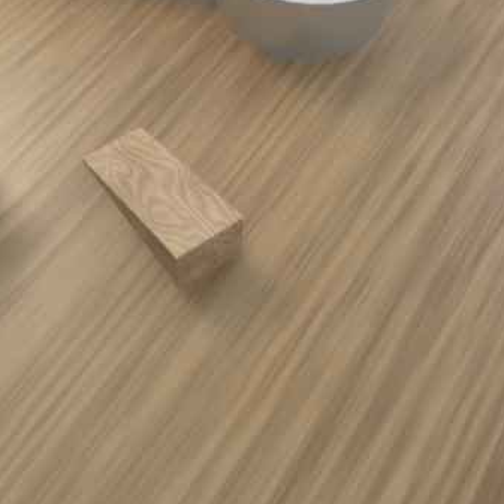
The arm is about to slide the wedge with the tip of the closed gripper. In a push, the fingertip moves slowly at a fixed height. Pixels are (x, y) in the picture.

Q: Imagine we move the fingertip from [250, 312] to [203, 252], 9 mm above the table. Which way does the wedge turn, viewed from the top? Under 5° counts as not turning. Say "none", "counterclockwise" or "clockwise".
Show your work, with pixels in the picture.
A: In the picture, it goes mostly up.
The center of mass is at [172, 211].
The push's line passes through the center of mass.
Pushing up, through the center of mass, slides it with almost no turn.
Answer: none
